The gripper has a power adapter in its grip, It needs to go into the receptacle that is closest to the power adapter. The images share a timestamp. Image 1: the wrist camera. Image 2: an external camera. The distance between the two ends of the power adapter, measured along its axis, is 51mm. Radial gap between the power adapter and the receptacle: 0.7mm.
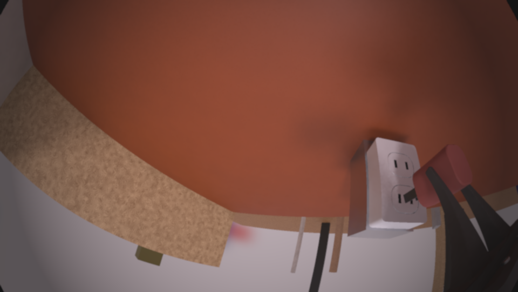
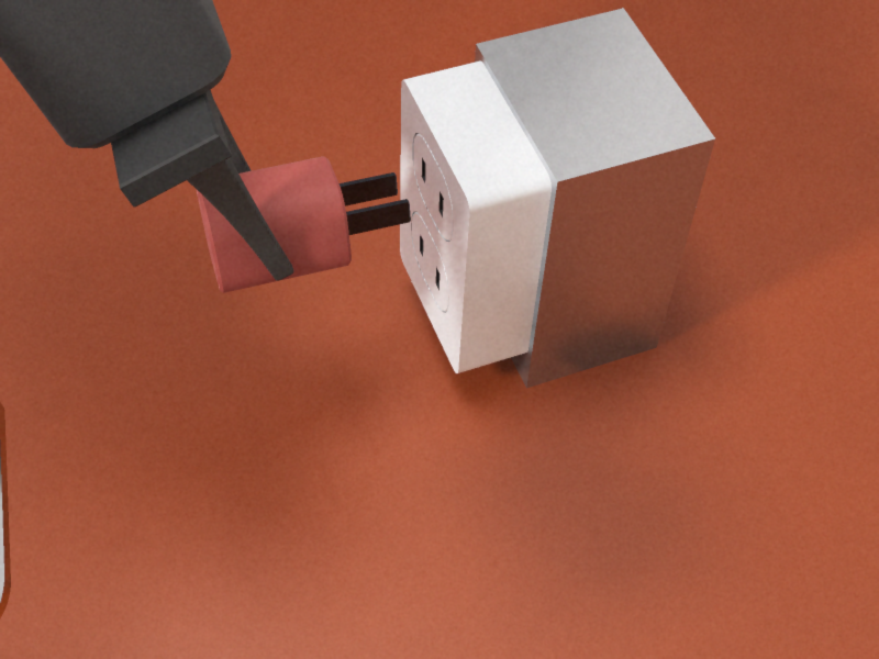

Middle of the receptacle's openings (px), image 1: (405, 199)
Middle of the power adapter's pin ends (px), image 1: (410, 198)
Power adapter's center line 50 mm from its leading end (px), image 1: (460, 163)
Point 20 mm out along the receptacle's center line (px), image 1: (420, 189)
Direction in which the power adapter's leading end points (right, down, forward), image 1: [0.02, 0.55, 0.84]
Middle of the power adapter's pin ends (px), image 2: (403, 196)
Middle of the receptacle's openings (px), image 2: (432, 187)
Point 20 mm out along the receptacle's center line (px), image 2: (359, 206)
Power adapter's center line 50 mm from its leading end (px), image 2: (210, 237)
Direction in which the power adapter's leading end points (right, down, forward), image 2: [0.96, -0.22, 0.18]
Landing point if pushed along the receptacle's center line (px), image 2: (436, 187)
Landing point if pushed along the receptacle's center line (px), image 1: (403, 202)

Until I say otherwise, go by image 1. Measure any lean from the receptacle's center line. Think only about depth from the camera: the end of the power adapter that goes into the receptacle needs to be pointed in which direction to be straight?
Away from the camera

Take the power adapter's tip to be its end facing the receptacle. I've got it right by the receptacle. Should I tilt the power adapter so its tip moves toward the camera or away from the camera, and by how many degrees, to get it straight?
Tip away from the camera, 4°

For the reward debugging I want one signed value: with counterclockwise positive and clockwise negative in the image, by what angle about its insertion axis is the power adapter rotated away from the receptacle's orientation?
14°

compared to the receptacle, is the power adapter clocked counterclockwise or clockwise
counterclockwise

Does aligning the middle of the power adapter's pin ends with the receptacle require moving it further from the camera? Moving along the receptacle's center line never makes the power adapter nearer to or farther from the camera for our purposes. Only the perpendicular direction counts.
Yes

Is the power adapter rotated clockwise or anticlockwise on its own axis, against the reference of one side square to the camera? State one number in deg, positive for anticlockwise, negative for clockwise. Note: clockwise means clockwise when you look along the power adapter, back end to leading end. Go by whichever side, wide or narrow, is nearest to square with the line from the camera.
-12
